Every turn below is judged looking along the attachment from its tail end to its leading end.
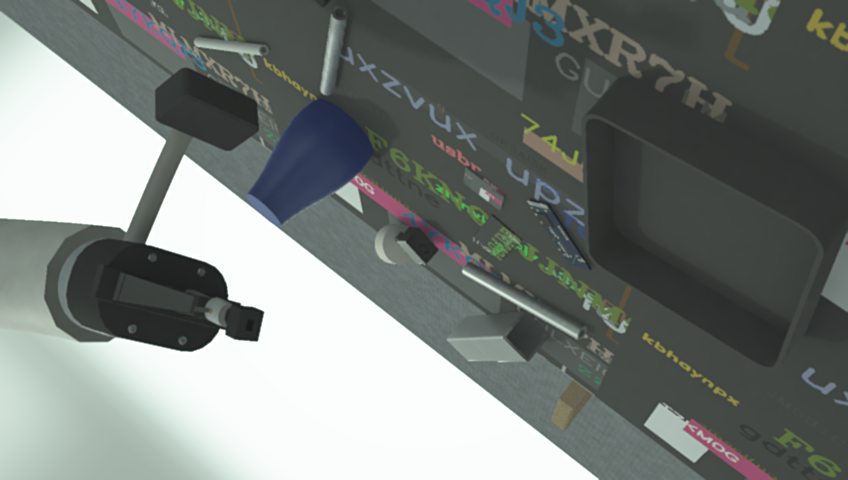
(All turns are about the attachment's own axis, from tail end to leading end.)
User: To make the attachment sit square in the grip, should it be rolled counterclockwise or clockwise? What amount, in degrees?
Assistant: Counterclockwise, 8 degrees
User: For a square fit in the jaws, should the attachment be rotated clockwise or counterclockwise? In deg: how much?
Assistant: Counterclockwise, 8 degrees
